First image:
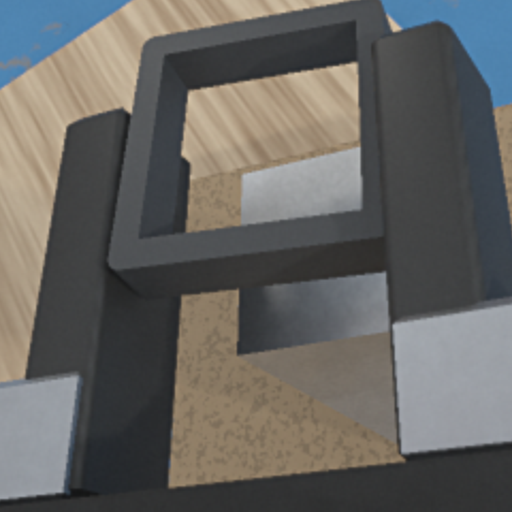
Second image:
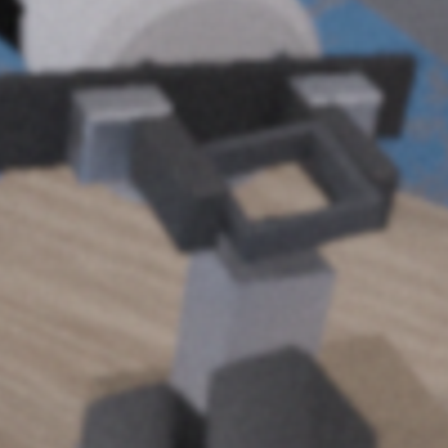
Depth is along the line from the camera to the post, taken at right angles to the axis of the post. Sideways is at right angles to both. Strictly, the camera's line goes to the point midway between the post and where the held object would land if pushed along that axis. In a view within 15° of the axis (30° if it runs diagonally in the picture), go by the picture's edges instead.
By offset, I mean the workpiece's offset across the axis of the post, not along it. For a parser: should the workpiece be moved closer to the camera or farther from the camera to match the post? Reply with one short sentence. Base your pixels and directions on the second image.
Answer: It should be moved farther from the camera.
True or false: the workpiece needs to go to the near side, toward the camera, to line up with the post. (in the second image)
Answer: False
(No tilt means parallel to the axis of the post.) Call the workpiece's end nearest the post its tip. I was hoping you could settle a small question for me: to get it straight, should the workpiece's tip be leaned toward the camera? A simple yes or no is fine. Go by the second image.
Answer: Yes
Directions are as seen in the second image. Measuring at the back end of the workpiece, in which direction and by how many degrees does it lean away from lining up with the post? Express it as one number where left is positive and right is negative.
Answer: +5°
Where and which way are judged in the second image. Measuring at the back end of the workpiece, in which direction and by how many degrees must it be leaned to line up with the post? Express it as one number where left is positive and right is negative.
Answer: -5°
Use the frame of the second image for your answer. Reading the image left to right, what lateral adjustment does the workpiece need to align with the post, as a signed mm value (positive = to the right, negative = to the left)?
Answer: -2.2 mm
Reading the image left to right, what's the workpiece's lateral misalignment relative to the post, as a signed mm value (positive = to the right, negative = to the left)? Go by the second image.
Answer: +2.2 mm
